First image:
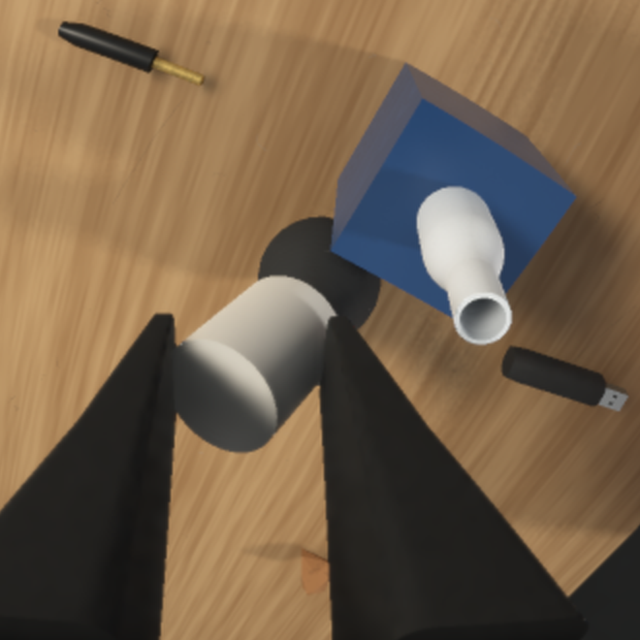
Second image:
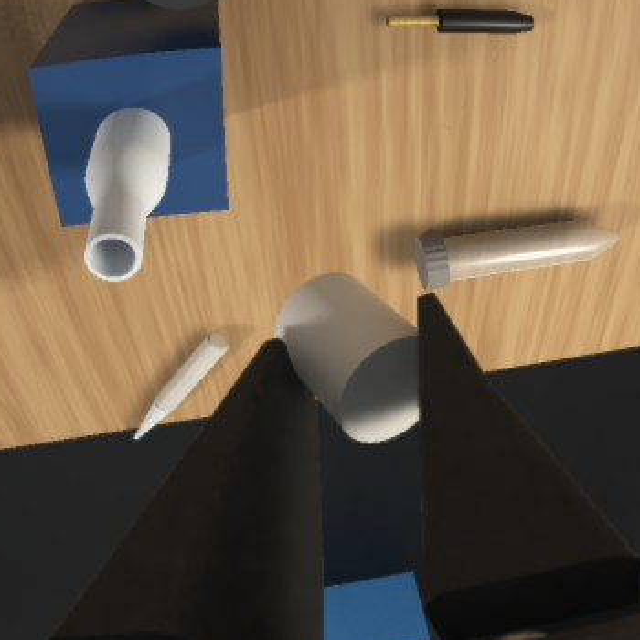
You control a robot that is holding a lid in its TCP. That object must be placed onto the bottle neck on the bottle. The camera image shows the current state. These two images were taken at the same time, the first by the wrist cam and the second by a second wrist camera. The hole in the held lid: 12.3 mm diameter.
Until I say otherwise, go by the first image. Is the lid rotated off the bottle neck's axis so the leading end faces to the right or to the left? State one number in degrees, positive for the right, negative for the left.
21
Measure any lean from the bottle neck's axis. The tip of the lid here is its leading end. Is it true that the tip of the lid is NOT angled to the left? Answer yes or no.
yes
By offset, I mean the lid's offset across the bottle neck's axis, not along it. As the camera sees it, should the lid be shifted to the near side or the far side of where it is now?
the far side
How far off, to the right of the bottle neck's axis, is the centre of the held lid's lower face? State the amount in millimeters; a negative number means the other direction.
-32.3
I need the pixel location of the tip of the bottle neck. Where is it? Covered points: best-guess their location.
(483, 319)
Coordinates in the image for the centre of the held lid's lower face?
(290, 327)
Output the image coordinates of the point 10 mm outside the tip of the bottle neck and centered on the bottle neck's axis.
(490, 346)
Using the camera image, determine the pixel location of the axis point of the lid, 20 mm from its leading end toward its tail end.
(218, 397)
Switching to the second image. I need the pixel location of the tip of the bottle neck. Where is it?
(112, 258)
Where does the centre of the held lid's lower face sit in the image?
(323, 321)
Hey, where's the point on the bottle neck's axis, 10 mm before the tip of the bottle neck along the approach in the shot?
(108, 290)
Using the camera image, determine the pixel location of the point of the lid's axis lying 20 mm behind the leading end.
(393, 390)
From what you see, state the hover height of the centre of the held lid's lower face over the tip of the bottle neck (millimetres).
28.8 mm
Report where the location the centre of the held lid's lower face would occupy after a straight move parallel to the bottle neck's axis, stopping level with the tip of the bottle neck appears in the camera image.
(299, 220)
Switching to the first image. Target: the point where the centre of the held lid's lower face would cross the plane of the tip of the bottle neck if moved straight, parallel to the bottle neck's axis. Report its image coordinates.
(305, 250)
